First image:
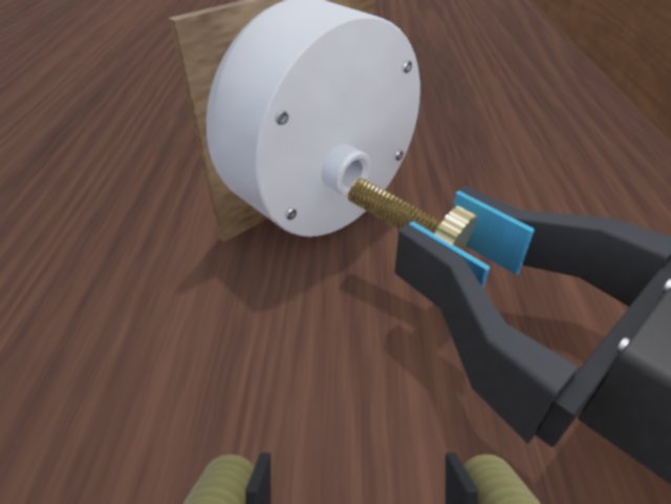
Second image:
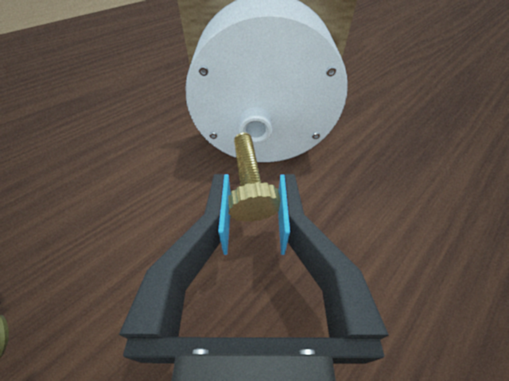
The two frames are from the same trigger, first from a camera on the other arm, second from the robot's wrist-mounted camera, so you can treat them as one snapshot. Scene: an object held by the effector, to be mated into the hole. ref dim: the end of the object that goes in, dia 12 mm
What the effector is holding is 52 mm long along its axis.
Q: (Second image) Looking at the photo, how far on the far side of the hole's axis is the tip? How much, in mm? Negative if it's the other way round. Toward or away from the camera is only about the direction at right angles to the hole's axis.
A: -0.2

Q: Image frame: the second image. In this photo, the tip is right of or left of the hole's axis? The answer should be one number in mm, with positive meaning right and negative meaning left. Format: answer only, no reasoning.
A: -8.3

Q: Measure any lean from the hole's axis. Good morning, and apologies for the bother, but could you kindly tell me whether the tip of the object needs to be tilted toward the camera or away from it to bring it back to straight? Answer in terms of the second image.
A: Away

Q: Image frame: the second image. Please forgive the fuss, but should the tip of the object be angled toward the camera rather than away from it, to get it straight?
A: No
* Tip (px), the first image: (354, 189)
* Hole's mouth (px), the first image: (355, 175)
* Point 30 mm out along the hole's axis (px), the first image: (405, 203)
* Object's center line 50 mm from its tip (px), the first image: (454, 244)
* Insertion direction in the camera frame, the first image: [-0.69, -0.49, 0.53]
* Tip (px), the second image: (242, 138)
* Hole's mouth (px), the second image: (255, 131)
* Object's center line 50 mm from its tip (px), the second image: (254, 206)
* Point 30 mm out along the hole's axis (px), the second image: (255, 163)
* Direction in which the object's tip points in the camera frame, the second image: [-0.15, -0.84, 0.53]
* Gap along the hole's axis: 8.1 mm
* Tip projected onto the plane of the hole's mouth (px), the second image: (243, 130)
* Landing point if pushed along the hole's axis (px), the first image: (342, 181)

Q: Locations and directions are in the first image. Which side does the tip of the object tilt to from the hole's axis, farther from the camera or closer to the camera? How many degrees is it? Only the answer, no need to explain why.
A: Closer, 11°

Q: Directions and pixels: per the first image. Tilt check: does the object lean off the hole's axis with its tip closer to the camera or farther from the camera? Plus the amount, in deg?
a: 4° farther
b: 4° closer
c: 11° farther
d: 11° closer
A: d
